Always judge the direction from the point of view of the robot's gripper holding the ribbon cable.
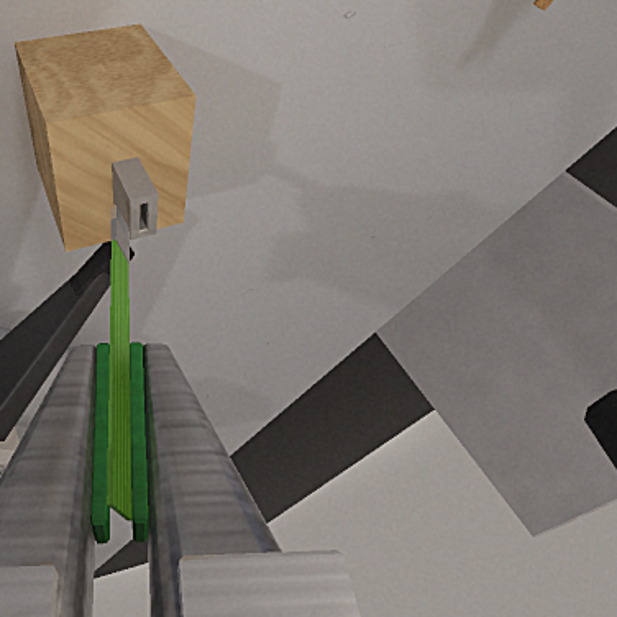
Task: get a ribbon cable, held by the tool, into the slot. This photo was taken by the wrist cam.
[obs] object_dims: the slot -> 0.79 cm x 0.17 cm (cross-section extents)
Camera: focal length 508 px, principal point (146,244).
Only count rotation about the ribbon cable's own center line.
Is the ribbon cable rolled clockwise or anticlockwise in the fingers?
Anticlockwise
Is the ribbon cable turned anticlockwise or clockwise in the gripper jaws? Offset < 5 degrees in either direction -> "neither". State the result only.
Anticlockwise
